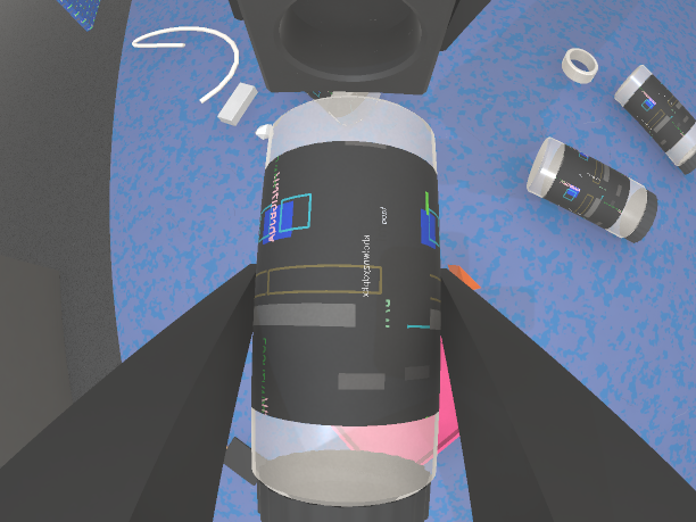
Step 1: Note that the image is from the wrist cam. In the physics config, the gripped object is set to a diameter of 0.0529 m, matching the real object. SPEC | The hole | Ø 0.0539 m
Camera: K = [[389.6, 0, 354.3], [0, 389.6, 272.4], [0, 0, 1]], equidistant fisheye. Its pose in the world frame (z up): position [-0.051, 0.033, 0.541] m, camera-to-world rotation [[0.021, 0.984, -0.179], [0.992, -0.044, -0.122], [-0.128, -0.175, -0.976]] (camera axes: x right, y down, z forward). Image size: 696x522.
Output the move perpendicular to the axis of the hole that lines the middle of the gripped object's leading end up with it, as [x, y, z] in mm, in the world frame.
[-0.2, -2.2, -2.4]
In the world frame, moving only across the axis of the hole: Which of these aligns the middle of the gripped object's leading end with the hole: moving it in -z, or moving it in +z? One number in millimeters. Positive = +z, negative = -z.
-2.4
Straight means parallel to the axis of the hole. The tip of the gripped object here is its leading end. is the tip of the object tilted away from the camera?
yes
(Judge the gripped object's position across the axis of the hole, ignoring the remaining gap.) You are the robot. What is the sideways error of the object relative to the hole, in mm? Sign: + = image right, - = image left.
+1.8 mm
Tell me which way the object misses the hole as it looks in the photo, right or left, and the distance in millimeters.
Right, 1.8 millimeters
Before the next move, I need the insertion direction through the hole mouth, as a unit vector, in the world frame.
[-1.00, 0.05, 0.04]
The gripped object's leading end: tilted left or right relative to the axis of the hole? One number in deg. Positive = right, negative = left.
0
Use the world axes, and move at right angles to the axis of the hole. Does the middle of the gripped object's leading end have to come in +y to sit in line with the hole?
no
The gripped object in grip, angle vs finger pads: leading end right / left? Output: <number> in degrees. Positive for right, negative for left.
0
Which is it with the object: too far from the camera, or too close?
Too close to the camera, 2.7 mm.
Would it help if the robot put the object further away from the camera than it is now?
Yes
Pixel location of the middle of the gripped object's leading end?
[351, 139]
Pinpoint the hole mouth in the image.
[350, 39]
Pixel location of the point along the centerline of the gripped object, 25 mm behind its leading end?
[349, 212]
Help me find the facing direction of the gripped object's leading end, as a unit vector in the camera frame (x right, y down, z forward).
[0.02, -0.99, 0.17]
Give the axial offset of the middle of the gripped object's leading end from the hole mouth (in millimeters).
45.6
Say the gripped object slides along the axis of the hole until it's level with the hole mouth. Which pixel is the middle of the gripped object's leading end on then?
[355, 35]
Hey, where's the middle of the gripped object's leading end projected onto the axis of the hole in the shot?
[346, 142]
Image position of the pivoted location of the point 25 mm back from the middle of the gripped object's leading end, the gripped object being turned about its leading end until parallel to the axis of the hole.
[350, 213]
